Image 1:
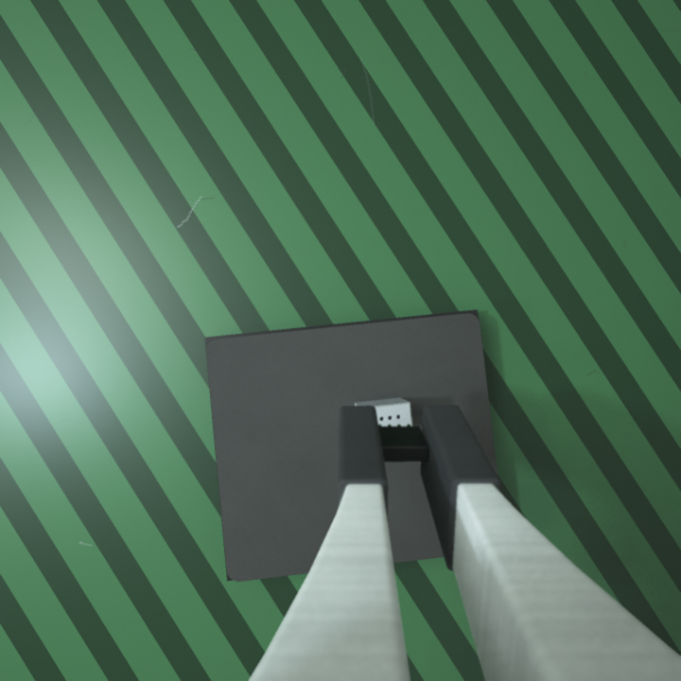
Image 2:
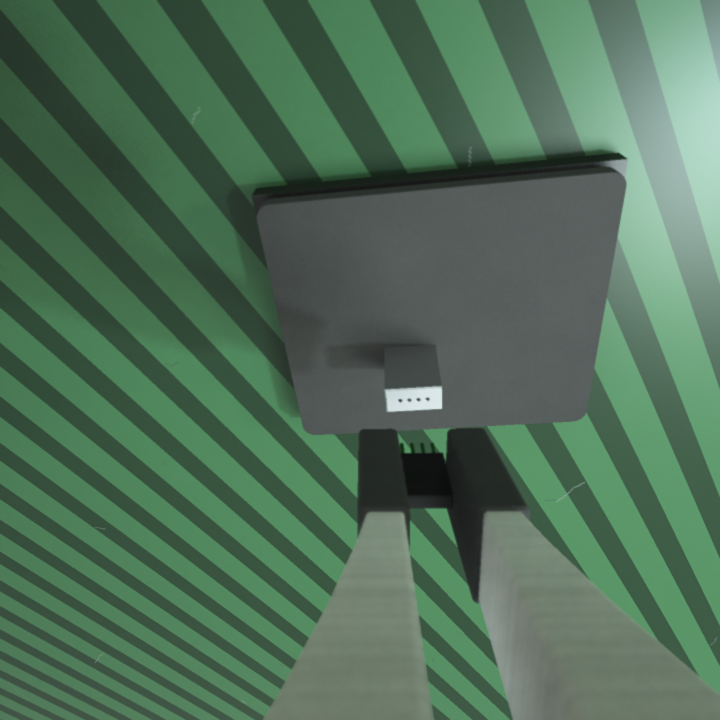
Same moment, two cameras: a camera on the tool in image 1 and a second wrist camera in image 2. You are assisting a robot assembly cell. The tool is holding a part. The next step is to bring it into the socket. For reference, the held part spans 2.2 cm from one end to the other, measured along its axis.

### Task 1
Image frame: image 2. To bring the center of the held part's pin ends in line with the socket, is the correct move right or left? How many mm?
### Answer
0.0 mm

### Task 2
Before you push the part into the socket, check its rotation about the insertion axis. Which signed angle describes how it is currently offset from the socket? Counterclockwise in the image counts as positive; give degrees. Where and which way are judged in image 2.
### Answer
-5.3°

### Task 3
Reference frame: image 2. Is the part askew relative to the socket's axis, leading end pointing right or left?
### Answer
Left

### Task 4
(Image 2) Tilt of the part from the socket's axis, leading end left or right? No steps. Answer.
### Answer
Left

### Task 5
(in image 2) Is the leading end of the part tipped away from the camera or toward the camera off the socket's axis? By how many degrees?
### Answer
Away, 9.4°
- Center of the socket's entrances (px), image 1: (386, 418)
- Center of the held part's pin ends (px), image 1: (394, 425)
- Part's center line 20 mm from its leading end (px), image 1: (403, 451)
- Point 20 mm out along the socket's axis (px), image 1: (395, 426)
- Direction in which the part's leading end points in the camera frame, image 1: [0.01, -0.12, 0.99]
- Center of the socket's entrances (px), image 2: (413, 400)
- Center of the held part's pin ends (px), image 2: (416, 444)
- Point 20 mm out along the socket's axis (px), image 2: (417, 451)
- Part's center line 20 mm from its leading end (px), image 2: (425, 496)
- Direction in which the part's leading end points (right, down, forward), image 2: [0.00, -0.42, 0.91]
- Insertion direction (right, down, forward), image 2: [0.04, -0.57, 0.82]
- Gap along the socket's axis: 17.6 mm
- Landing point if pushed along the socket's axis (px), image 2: (413, 399)
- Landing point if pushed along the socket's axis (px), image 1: (386, 418)
